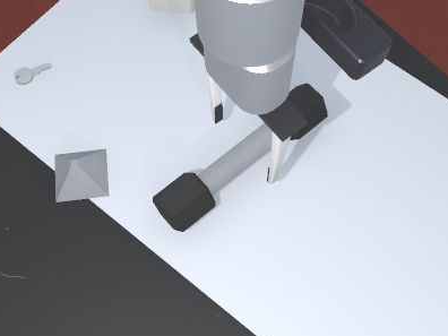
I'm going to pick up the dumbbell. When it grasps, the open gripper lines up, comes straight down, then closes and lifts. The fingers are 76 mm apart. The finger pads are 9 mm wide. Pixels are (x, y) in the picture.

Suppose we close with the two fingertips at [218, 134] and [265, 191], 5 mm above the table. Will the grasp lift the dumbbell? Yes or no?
Yes
